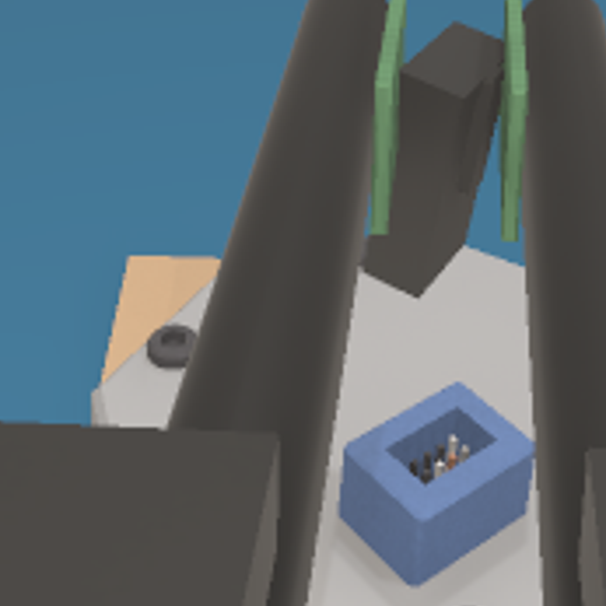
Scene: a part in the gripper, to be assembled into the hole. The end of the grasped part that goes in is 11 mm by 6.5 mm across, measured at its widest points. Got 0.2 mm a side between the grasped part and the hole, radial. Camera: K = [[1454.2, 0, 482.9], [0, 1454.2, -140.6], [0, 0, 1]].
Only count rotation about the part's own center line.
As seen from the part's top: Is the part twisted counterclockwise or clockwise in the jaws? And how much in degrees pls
clockwise, 24.5°
